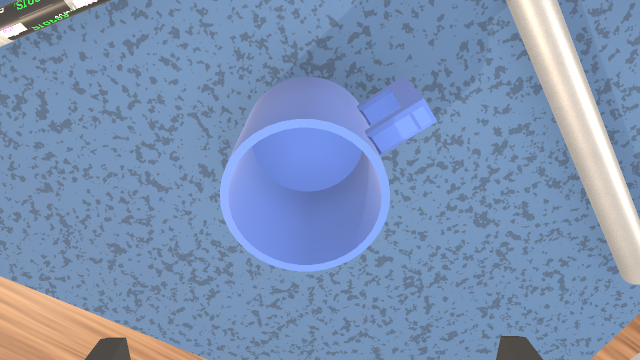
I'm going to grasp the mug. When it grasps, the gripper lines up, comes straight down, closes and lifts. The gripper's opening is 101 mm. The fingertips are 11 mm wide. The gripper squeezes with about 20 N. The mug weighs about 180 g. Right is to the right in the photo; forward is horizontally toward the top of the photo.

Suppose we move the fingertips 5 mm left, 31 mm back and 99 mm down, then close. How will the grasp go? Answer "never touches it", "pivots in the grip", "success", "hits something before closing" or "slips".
slips
